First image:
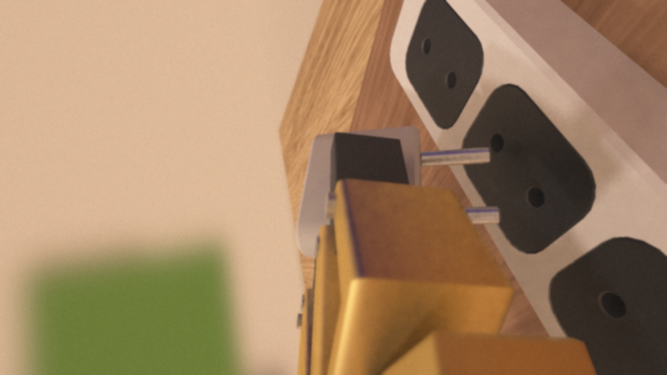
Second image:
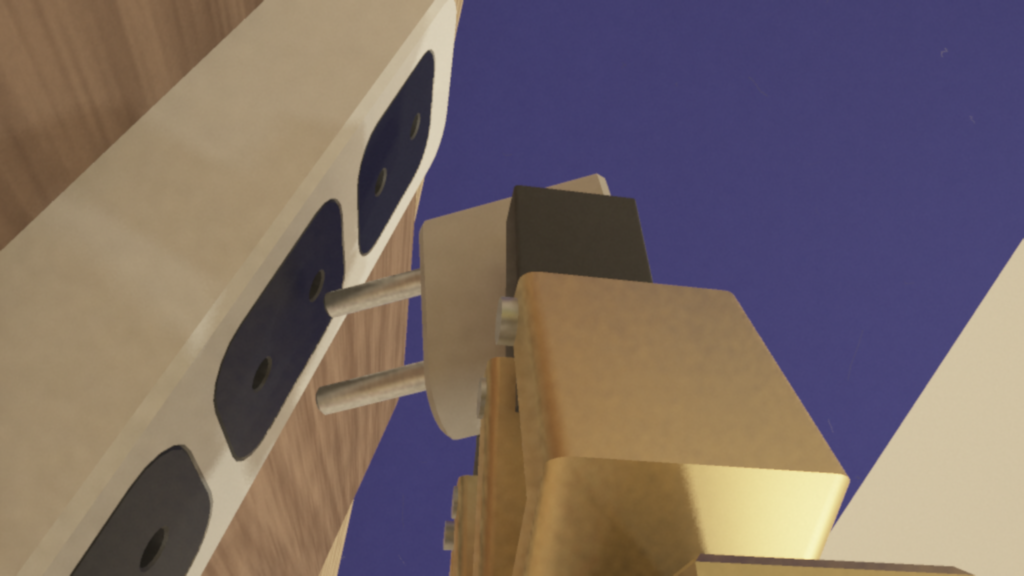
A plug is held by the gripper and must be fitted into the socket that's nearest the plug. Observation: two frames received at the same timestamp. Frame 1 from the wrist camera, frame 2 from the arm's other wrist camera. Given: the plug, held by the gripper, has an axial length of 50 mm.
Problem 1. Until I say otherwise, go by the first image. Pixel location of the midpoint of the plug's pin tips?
(494, 183)
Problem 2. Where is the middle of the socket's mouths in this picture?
(514, 169)
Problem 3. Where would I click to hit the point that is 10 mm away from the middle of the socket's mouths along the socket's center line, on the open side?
(483, 173)
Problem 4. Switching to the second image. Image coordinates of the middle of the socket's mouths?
(290, 327)
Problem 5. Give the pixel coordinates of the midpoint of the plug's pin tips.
(324, 350)
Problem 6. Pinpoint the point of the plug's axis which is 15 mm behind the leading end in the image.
(412, 328)
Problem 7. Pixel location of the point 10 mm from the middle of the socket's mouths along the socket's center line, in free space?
(347, 347)
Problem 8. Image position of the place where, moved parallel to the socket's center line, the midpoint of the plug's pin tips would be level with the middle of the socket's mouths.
(282, 336)
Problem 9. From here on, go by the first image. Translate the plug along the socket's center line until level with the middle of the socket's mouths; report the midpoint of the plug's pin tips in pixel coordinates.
(517, 179)
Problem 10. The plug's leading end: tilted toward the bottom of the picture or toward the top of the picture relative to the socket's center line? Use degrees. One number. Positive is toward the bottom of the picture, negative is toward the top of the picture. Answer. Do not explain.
+6
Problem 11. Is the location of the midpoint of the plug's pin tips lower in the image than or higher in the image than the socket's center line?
lower
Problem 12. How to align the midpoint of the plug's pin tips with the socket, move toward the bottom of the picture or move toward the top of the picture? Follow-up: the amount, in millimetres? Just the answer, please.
up, 2.9 mm
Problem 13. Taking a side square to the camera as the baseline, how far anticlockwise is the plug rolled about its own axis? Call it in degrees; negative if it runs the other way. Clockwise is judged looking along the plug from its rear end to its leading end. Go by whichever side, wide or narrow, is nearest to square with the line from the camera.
+35
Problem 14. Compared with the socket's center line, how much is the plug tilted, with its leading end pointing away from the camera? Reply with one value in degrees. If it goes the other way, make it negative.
-32
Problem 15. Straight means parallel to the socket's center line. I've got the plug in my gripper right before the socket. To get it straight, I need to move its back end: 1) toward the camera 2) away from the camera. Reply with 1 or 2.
1
